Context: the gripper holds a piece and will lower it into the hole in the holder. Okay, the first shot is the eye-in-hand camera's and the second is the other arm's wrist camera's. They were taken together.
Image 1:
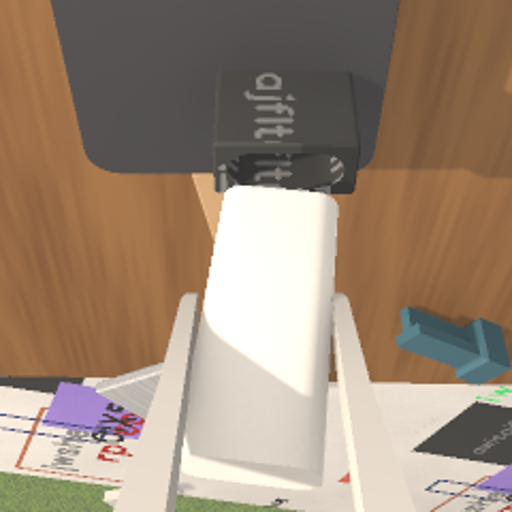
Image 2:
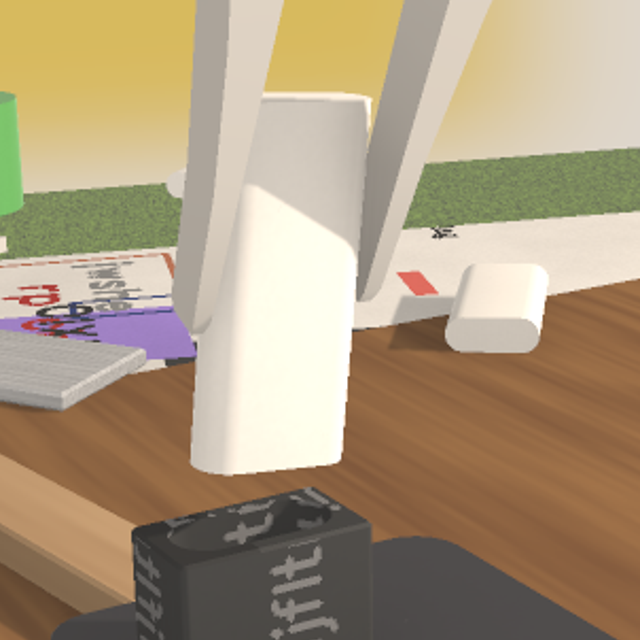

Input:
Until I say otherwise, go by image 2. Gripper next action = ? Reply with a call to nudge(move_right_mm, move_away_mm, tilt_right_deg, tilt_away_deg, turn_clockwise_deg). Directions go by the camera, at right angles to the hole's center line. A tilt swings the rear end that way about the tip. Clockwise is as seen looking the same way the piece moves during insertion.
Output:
nudge(-1.9, 1.4, -6, -3, 1)
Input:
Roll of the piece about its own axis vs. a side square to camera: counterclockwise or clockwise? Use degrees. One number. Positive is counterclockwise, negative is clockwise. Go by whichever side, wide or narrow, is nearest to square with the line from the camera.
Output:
31
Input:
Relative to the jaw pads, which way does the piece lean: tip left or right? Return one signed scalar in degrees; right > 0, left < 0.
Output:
-7
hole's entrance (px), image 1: (285, 170)
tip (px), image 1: (280, 202)
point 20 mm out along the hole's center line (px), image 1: (288, 283)
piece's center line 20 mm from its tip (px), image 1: (265, 327)
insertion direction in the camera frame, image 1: [0.00, -0.68, 0.74]
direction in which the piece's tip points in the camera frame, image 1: [0.11, -0.67, 0.73]
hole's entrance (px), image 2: (250, 524)
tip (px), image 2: (266, 459)
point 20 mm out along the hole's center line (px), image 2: (244, 344)
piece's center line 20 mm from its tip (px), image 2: (280, 271)
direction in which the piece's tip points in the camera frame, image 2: [-0.04, 0.96, 0.26]
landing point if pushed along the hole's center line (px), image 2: (268, 529)
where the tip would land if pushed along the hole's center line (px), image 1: (279, 162)
